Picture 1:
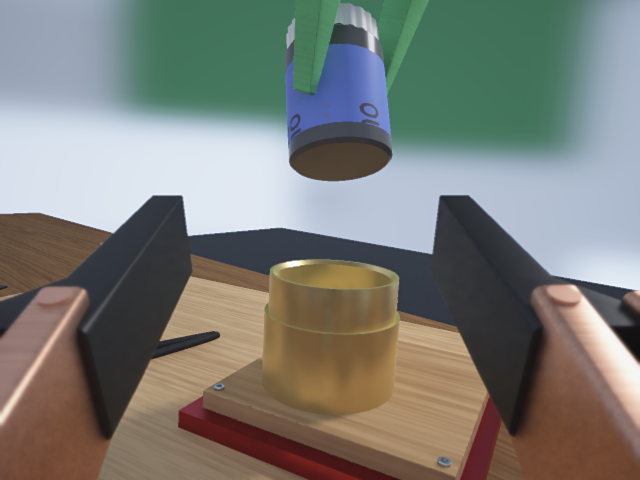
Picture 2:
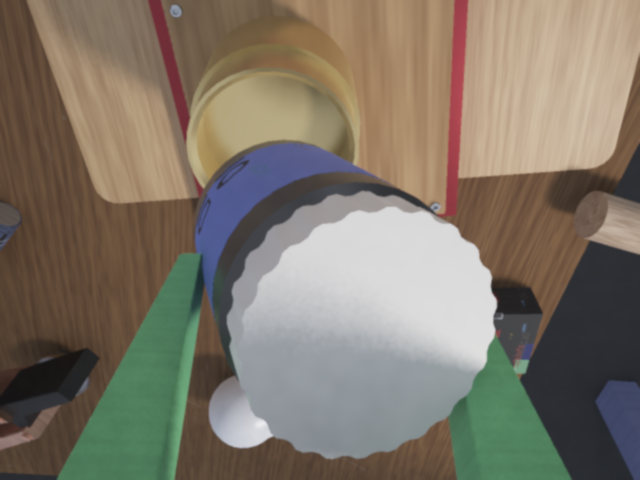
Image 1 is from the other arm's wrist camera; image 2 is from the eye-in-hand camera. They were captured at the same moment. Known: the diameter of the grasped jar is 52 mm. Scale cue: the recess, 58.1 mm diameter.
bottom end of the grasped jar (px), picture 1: (340, 163)
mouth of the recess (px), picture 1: (334, 272)
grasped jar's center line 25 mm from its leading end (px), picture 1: (337, 118)
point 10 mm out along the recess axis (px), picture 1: (335, 253)
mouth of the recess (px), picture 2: (273, 151)
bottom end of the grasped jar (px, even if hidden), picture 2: (281, 226)
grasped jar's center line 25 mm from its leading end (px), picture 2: (303, 253)
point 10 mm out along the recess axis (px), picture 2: (271, 164)
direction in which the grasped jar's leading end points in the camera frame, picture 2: [-0.29, -0.30, 0.91]
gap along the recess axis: 54.4 mm
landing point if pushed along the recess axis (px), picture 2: (287, 143)
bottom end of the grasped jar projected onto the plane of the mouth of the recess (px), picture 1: (334, 269)
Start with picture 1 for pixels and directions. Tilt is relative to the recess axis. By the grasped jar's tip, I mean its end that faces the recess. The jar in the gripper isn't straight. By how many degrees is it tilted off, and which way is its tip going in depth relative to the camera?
23°, tip toward the camera
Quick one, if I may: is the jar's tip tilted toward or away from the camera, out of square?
Toward
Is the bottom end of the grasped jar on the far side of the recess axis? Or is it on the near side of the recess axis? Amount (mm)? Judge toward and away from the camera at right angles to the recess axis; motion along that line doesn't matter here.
6.5 mm to the far side
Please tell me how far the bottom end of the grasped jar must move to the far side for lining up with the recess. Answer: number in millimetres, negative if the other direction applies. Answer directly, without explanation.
-6.5
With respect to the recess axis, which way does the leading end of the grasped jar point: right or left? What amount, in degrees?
7° right
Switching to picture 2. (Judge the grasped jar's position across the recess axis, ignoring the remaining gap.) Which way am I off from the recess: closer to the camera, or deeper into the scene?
Closer to the camera.
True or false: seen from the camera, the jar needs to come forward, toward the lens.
False
